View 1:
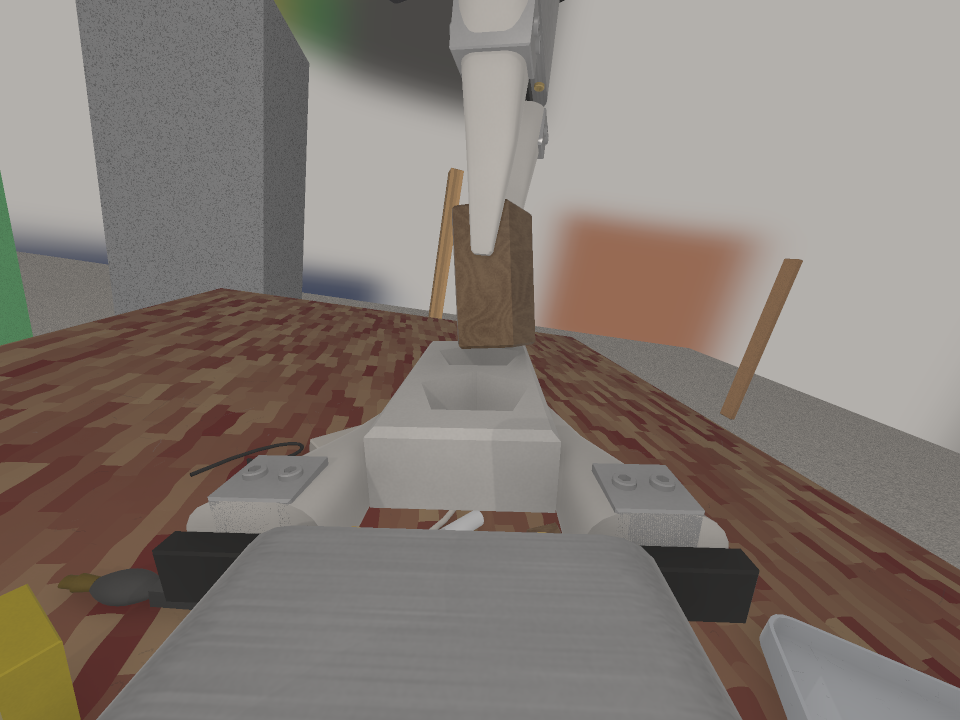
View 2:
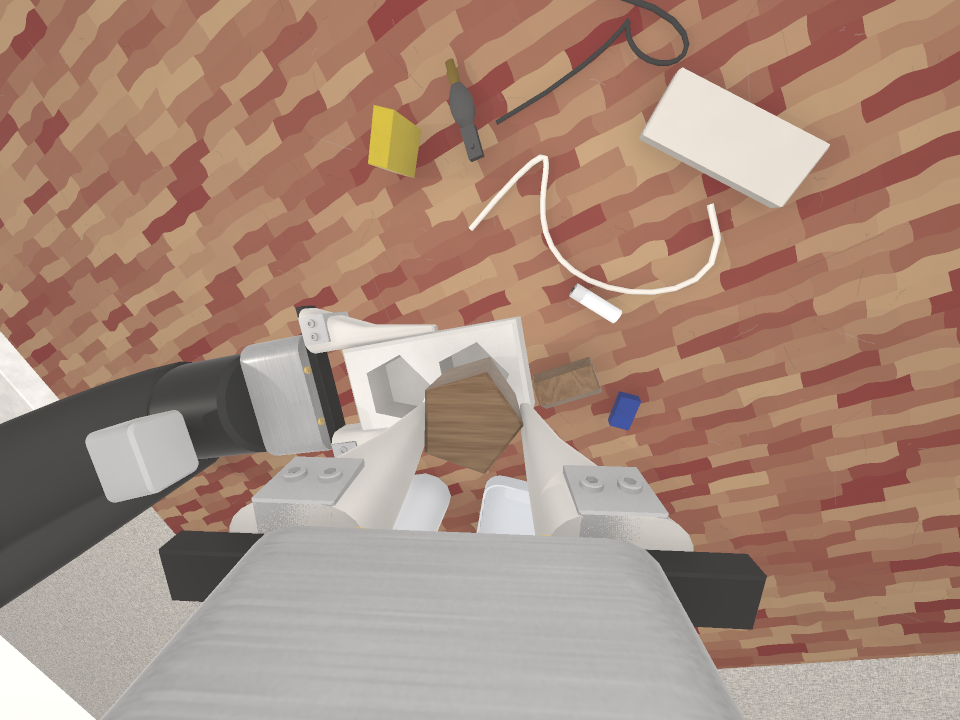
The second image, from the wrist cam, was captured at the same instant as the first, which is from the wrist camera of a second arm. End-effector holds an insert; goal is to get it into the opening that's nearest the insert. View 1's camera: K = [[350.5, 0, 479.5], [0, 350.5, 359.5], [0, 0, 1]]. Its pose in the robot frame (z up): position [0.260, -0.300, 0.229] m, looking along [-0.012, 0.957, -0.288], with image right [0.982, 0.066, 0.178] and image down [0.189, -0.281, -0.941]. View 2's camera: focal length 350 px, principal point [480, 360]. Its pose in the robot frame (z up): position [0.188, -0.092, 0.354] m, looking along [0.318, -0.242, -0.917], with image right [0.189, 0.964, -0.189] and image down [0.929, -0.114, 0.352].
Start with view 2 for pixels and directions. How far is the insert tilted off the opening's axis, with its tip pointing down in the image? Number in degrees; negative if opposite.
5
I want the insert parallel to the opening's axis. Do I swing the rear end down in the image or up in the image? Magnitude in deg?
5° down
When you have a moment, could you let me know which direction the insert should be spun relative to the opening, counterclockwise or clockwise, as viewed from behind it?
Counterclockwise
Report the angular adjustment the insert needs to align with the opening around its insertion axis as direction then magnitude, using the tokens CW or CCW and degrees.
CCW 11
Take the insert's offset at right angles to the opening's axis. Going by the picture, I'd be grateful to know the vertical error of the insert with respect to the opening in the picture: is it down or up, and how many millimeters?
Down, 5.9 mm
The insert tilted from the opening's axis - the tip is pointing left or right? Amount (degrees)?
10° left
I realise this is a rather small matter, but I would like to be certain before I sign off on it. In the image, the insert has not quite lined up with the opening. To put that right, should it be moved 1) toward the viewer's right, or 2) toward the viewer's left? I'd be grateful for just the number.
2
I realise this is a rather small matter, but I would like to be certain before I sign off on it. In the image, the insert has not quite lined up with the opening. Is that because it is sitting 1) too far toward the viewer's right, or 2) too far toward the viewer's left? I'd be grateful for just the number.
1
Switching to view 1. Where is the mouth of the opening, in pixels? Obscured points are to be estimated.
[479, 354]
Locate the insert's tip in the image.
[493, 346]
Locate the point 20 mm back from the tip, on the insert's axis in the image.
[491, 303]
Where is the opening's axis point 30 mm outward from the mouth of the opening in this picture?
[479, 289]
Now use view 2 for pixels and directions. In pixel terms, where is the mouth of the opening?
[472, 379]
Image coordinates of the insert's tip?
[477, 392]
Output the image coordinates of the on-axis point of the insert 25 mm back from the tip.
[474, 402]
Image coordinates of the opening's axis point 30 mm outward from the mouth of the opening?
[456, 394]
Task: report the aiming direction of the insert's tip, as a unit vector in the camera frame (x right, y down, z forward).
[0.04, -0.10, 0.99]
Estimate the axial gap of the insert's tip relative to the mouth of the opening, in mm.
3.6
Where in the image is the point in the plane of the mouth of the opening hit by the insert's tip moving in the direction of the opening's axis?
[478, 390]
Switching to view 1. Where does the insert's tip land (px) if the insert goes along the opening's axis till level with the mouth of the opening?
[493, 353]
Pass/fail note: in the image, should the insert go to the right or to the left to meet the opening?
To the left
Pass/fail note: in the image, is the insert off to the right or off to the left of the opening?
Off to the right
